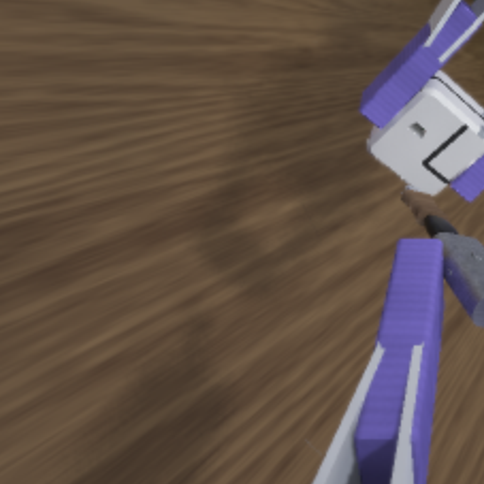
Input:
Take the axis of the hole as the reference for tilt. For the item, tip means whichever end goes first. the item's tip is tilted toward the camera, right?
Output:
no
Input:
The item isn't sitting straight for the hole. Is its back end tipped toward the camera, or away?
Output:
Toward
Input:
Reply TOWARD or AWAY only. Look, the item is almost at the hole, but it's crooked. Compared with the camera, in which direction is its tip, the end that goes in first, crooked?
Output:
AWAY
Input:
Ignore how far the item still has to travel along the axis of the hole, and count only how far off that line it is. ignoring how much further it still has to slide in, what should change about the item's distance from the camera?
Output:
make it closer
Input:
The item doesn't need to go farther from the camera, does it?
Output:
No, it doesn't.
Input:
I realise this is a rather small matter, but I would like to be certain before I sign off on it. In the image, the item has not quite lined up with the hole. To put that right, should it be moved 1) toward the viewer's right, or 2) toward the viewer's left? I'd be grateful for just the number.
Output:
2
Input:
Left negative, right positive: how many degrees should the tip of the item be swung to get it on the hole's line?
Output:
22°
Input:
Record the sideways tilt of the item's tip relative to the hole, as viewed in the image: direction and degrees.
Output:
Left, 22°
